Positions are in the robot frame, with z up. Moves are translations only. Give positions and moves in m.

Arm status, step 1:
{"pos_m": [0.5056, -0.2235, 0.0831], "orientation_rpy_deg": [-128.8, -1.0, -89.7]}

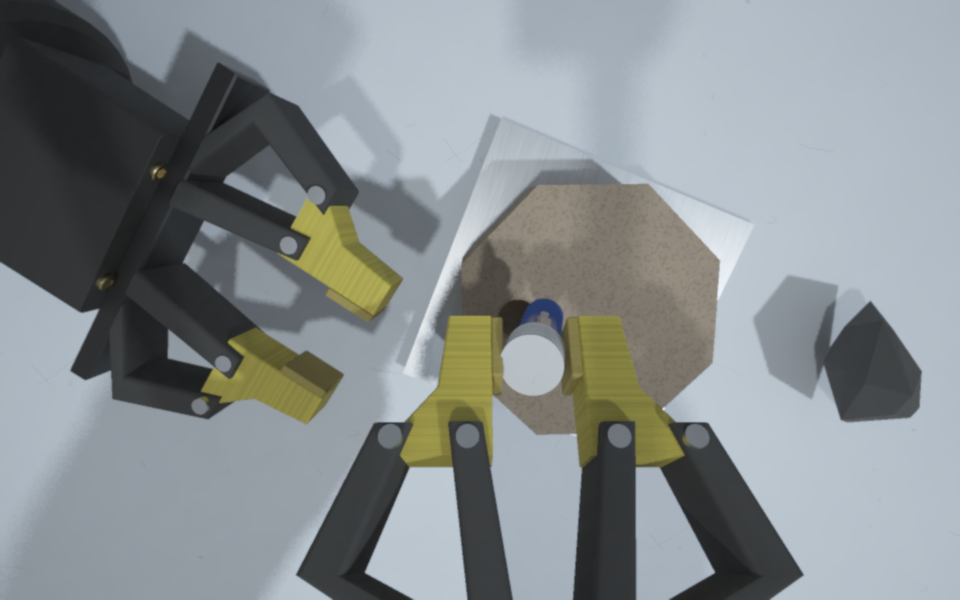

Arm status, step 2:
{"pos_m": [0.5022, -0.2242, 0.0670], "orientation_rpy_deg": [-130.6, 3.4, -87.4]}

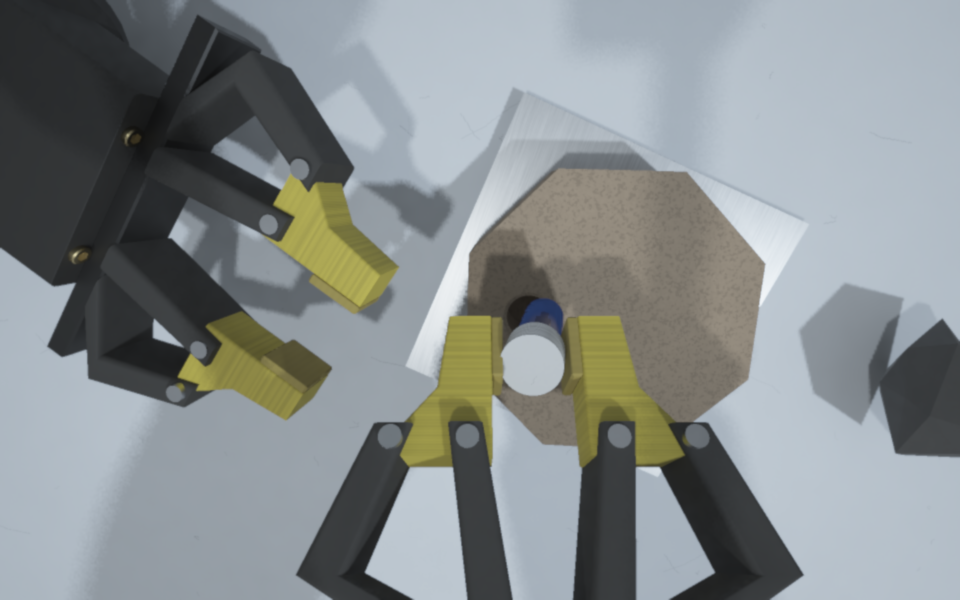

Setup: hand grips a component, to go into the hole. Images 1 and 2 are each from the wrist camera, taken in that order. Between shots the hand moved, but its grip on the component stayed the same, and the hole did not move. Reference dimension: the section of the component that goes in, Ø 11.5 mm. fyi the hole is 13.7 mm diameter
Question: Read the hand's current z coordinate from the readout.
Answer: 0.0670 m
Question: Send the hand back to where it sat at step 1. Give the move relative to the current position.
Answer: [0.0034, 0.0007, 0.0161]
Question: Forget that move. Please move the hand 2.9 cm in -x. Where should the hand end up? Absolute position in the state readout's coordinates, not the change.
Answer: [0.4732, -0.2242, 0.0670]
